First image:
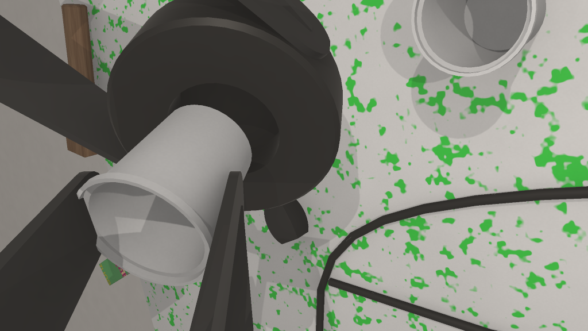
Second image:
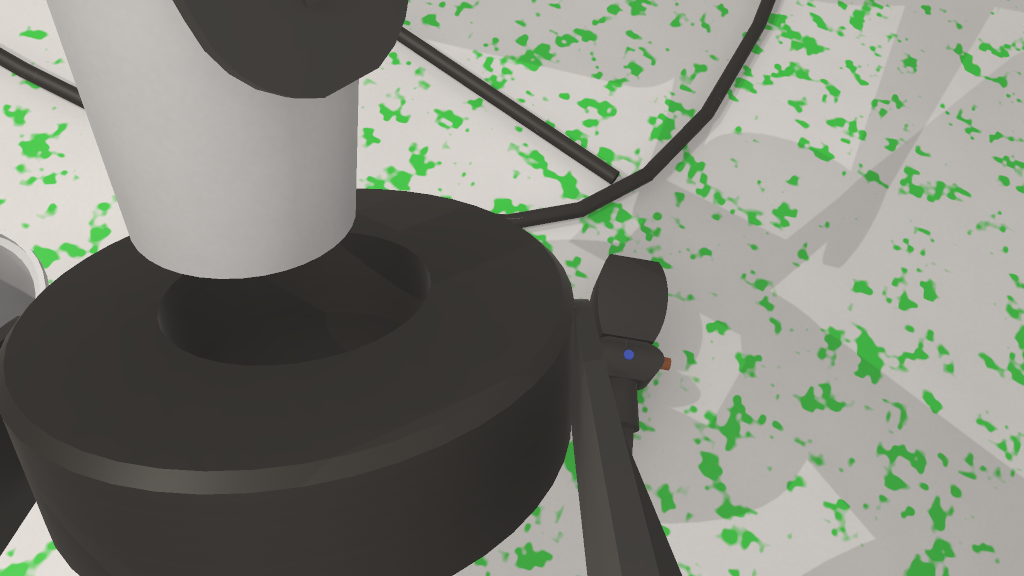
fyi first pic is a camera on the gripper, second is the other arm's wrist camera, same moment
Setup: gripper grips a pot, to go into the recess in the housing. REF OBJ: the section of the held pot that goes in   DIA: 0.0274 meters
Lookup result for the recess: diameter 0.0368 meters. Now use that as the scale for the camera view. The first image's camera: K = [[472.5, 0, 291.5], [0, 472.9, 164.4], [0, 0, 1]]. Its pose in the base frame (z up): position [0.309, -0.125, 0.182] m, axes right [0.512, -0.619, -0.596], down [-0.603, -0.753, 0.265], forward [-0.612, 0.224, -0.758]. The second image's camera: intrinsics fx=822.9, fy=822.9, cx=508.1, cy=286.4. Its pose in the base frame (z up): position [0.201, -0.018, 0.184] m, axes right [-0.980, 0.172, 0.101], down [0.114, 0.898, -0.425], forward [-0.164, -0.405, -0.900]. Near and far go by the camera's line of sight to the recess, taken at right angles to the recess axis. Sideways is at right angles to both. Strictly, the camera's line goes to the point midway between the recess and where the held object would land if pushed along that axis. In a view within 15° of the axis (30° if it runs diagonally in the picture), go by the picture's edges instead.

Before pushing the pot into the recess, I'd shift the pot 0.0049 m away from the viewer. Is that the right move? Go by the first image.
No. Tilt the pot's rear end 10° to the right, pivoting on its leading end. Then make that move, and slide it straight in.
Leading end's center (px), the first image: (207, 145)
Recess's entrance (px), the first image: (223, 132)
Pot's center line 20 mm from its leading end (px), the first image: (175, 189)
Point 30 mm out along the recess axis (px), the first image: (197, 198)
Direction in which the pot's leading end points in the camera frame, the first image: [0.28, -0.61, 0.74]
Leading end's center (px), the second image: (245, 212)
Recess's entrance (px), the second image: (297, 289)
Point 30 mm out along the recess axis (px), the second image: (262, 74)
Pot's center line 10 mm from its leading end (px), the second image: (234, 141)
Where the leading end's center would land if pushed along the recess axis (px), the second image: (263, 306)
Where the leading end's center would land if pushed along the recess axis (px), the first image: (218, 118)

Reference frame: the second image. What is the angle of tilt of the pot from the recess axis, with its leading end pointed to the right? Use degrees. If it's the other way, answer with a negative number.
-2
